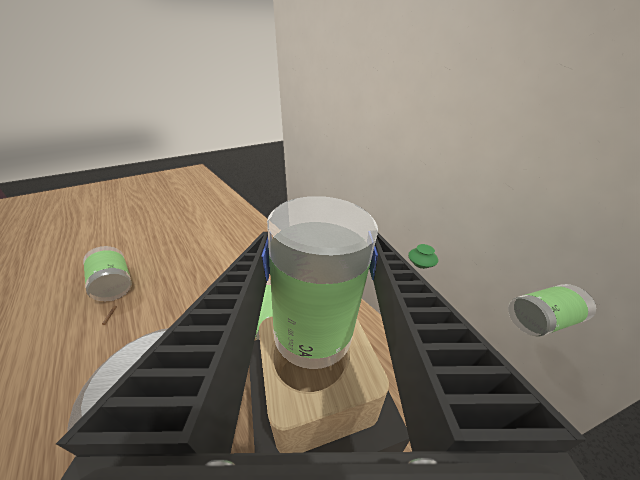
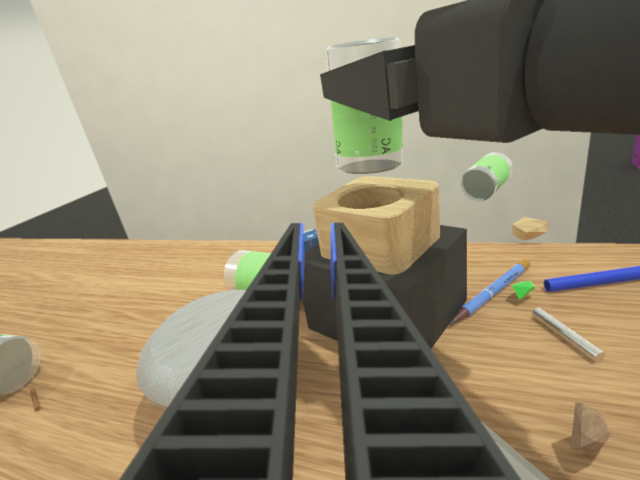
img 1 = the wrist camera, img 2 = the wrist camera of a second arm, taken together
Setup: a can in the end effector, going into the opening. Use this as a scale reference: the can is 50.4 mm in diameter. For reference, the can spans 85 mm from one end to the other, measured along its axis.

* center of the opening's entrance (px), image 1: (310, 351)
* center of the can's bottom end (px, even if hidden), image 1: (313, 331)
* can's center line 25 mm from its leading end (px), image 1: (315, 306)
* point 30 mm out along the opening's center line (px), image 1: (309, 324)
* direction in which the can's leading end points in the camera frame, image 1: [-0.07, 0.82, 0.56]
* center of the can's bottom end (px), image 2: (369, 166)
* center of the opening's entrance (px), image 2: (369, 195)
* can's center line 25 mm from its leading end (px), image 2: (367, 133)
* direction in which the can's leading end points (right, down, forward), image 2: [0.11, 0.92, 0.39]
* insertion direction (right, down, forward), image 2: [0.16, 0.90, 0.42]
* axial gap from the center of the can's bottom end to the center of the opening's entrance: 23.3 mm
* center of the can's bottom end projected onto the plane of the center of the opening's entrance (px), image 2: (372, 194)
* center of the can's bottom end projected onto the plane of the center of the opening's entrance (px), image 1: (313, 352)

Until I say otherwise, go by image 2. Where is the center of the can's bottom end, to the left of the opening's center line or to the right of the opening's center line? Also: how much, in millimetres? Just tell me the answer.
2.2 mm right

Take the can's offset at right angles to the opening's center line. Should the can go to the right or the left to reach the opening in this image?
The left

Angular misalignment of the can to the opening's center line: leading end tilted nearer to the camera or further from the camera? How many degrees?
2° nearer

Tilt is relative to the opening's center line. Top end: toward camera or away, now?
away

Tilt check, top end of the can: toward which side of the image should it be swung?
Left

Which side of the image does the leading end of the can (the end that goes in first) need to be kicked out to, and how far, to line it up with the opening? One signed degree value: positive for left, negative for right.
-3°

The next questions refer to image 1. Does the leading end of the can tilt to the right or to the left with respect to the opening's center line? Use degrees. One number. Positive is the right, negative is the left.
-4

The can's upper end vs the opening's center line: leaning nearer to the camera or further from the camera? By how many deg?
0°
